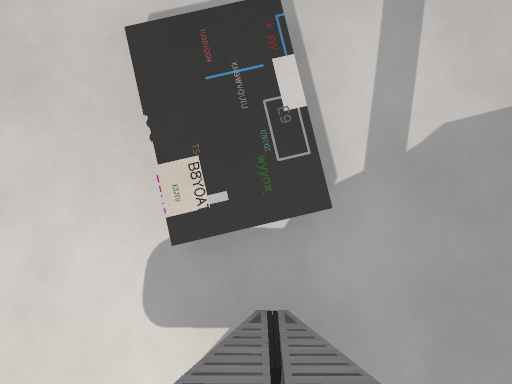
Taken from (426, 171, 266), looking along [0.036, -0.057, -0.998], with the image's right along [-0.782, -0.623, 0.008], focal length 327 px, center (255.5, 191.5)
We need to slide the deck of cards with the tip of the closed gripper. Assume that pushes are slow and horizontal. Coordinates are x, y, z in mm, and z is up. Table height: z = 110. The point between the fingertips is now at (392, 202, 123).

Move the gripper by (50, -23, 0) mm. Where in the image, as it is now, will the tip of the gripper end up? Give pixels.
(214, 206)

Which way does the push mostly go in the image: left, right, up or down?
up

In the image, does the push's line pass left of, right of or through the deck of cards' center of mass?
Left of it

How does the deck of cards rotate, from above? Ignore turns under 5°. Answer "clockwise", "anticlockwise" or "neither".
clockwise
